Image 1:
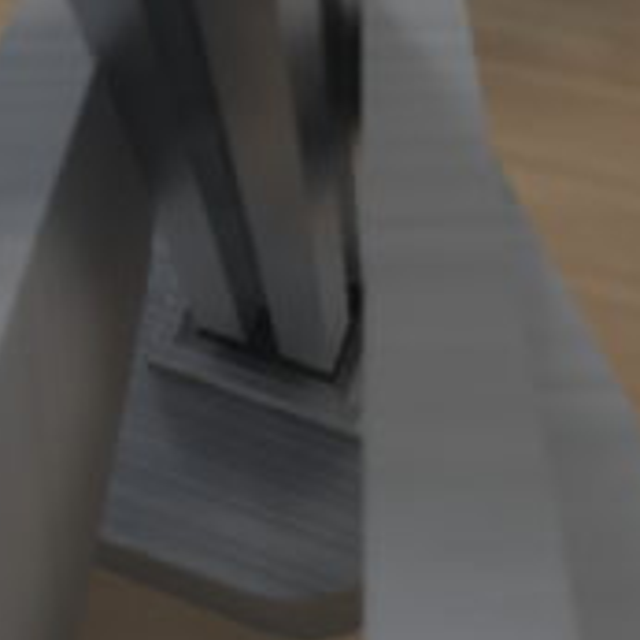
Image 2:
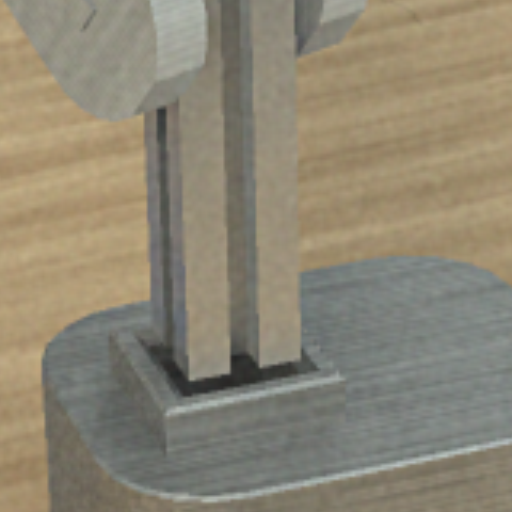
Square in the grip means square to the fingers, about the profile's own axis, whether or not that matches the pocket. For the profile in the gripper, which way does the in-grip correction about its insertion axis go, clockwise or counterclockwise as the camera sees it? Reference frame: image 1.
counterclockwise
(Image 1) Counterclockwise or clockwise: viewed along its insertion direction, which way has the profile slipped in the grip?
It has slipped clockwise in the grip.
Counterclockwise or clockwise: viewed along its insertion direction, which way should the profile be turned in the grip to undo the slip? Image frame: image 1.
It should be turned counterclockwise in the grip.
